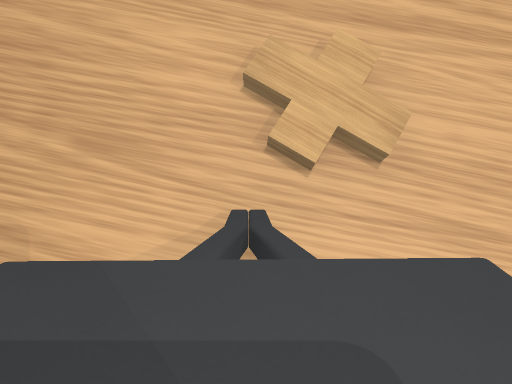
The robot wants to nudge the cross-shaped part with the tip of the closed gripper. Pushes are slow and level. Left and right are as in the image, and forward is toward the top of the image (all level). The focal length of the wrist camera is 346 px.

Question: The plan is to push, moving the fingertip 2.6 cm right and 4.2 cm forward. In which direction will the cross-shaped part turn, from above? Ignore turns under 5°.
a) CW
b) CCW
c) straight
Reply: c
